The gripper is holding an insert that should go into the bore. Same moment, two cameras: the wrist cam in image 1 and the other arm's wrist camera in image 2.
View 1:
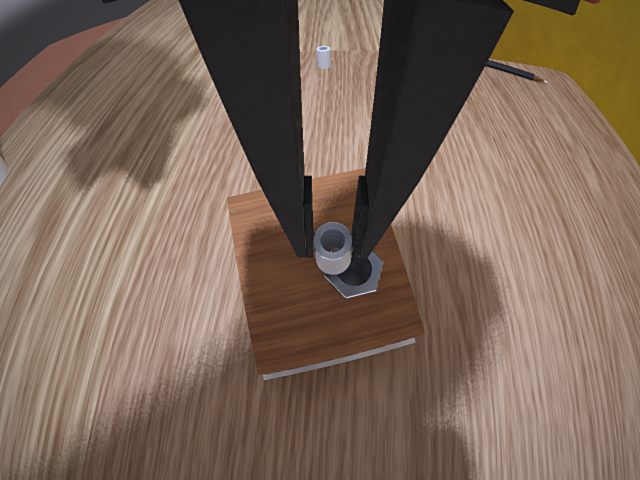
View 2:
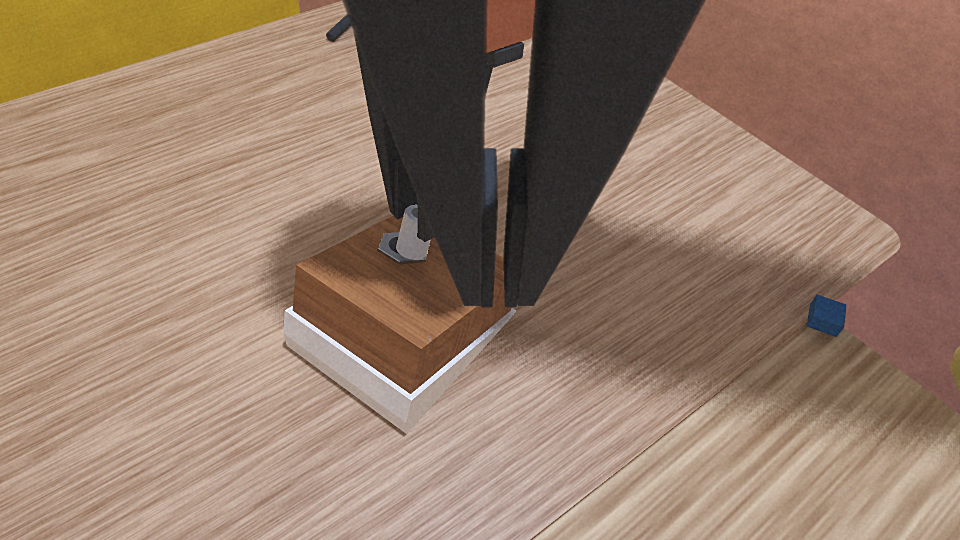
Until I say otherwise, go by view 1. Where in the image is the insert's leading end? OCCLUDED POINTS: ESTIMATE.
x=333, y=257
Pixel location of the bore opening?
x=354, y=268
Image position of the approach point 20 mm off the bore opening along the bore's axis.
x=358, y=254
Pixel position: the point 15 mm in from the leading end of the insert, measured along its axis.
x=332, y=246
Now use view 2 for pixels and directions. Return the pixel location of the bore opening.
x=404, y=245
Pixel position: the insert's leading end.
x=411, y=249
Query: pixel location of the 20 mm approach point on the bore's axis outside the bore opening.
x=410, y=212
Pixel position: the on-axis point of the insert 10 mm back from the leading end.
x=415, y=233
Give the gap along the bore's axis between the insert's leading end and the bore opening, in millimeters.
5.0
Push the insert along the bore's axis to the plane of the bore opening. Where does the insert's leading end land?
x=409, y=257
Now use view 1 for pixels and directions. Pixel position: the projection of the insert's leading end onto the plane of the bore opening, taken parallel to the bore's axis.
x=333, y=260
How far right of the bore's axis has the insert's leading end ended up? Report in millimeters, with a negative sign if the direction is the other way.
-10.1
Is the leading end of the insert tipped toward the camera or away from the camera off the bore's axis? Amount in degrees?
1° away
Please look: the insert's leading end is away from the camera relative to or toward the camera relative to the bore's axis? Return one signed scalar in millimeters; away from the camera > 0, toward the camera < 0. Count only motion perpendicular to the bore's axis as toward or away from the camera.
+1.4
